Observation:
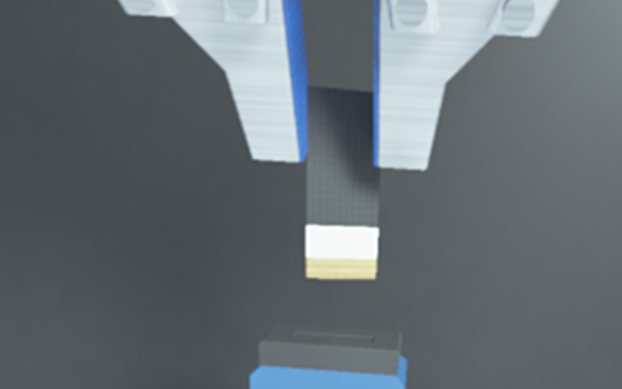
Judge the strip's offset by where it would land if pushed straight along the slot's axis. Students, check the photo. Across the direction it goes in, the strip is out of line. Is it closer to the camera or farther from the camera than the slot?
Farther

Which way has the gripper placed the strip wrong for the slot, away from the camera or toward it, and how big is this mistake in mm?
Away from the camera, 6.0 mm.

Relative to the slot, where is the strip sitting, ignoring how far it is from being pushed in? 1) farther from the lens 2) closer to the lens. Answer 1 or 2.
1

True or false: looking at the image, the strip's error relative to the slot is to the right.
True
